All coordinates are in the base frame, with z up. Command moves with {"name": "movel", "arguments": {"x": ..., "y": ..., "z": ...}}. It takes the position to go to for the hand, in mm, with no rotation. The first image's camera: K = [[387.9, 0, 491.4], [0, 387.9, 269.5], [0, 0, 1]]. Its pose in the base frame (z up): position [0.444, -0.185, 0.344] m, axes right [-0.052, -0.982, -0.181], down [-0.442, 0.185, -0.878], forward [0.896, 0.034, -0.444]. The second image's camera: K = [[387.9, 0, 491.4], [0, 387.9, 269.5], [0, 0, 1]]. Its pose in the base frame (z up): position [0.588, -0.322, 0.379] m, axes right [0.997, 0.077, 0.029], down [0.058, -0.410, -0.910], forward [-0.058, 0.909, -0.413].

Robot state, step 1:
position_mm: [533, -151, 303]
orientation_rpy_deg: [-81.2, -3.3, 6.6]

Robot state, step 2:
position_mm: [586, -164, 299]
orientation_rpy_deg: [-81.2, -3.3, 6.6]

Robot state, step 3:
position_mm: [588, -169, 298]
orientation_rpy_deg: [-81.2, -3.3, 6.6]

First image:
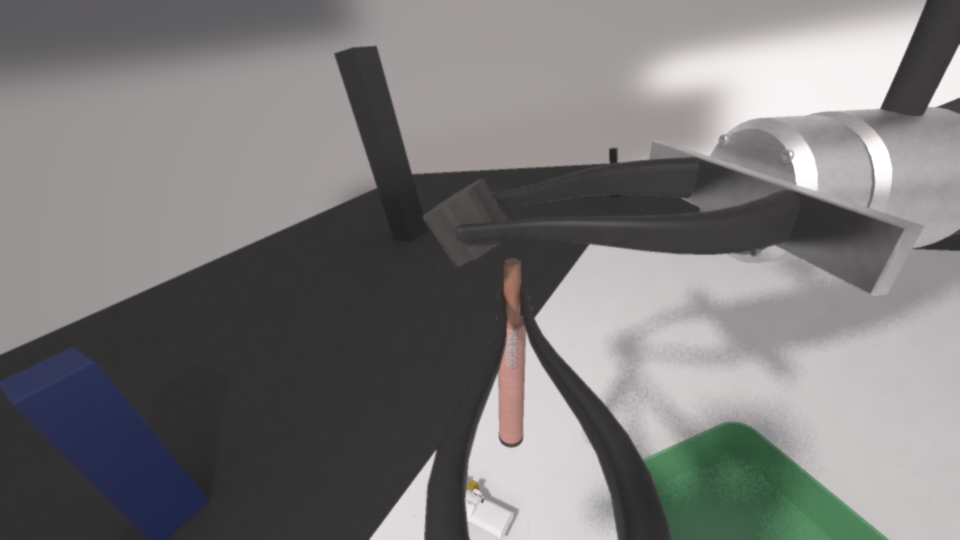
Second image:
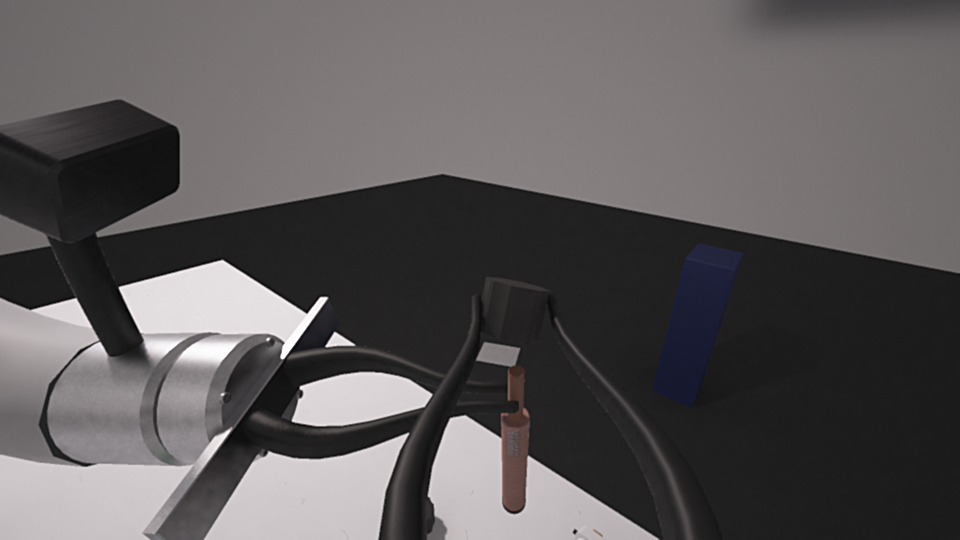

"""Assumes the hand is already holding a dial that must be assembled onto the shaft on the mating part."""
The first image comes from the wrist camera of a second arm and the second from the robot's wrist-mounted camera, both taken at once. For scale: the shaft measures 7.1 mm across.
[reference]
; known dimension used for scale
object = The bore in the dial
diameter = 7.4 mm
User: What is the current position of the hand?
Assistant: [588, -169, 298]
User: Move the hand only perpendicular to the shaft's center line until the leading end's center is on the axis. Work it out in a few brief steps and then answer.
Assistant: Now at [588, -169, 298]
Move by [4, -12, -2]
x: 588 + 4 = 592
y: -169 - 12 = -181
z: 298 - 2 = 296
Answer: {"name": "movel", "arguments": {"x": 592, "y": -181, "z": 296}}
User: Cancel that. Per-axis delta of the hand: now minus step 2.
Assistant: [2, -5, -1]
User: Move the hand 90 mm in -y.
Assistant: {"name": "movel", "arguments": {"x": 588, "y": -259, "z": 298}}
